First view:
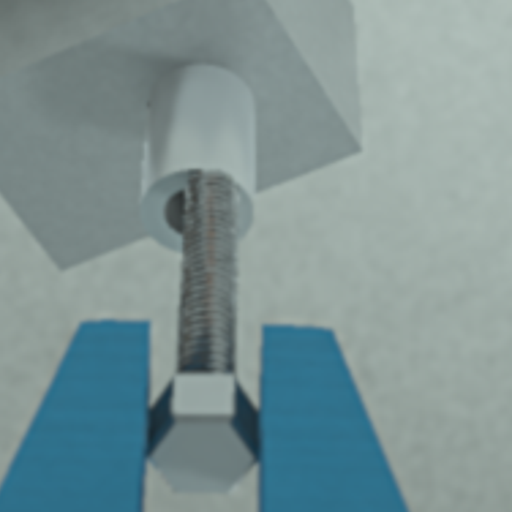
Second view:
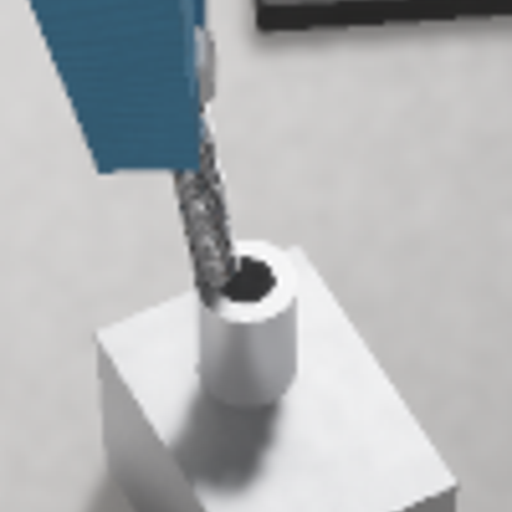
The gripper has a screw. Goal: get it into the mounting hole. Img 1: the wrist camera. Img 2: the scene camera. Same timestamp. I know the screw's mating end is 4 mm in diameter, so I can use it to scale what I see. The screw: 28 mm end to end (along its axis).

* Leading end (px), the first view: x=212, y=190
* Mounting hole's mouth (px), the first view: x=196, y=212
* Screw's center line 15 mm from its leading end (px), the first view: x=207, y=319
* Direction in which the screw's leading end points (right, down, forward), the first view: [0.02, -0.47, 0.88]
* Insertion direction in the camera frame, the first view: [0.02, -0.56, 0.83]
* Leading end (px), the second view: x=216, y=266
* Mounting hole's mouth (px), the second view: x=246, y=280
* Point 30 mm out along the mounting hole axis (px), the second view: x=242, y=47
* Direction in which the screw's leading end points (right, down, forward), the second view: [0.09, 0.55, 0.83]
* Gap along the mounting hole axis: 0 mm
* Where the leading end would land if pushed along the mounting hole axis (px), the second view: x=216, y=268
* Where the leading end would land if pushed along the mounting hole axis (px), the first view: x=212, y=187

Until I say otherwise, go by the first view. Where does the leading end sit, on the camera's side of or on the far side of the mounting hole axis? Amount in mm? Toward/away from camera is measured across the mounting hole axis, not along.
3 mm to the camera's side

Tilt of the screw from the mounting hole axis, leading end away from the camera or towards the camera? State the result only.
Away

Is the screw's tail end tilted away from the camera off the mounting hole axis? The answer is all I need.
No

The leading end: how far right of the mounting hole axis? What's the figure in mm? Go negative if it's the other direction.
+1

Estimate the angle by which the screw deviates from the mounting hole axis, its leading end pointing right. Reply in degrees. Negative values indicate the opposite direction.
0

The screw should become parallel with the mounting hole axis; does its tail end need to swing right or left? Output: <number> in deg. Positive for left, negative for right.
0
